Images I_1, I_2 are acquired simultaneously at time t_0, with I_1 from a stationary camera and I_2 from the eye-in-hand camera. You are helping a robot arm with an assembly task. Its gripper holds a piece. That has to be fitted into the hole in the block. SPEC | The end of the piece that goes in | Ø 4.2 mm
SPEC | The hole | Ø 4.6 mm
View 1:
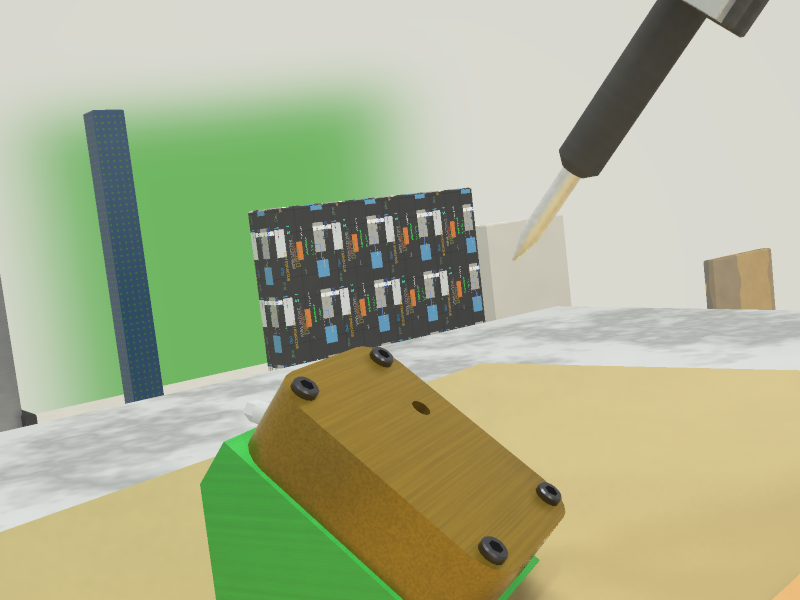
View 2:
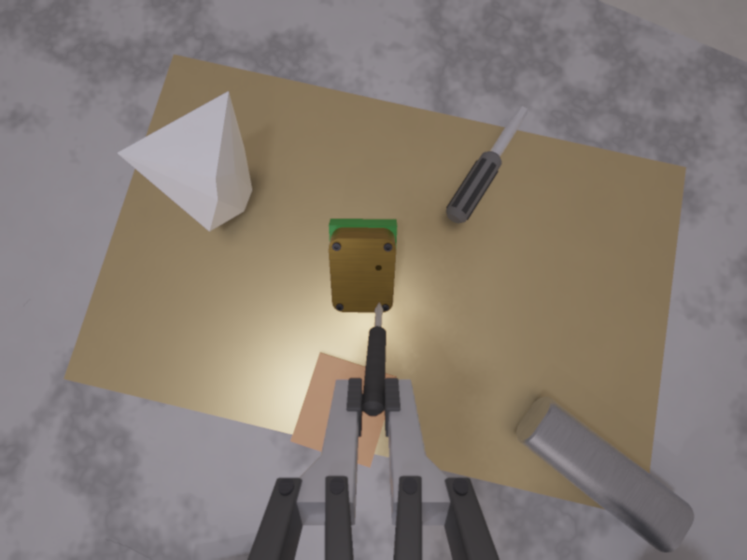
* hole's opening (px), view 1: [421, 407]
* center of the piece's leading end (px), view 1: [513, 260]
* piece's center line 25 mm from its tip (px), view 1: [581, 158]
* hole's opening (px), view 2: [378, 267]
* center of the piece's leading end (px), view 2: [379, 302]
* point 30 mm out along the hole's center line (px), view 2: [379, 294]
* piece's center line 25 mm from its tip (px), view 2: [377, 334]
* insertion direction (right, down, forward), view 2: [0.00, -0.54, 0.84]
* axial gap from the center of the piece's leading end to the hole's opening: 39.6 mm
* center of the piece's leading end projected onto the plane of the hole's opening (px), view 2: [378, 266]
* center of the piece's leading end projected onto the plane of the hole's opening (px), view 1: [418, 405]
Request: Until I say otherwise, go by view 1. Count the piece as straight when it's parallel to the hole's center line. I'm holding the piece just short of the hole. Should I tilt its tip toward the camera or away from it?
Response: Toward the camera.
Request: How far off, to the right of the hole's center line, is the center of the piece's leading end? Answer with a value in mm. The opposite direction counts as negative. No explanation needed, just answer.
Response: -0.7
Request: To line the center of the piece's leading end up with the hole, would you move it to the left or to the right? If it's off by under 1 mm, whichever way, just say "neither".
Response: neither
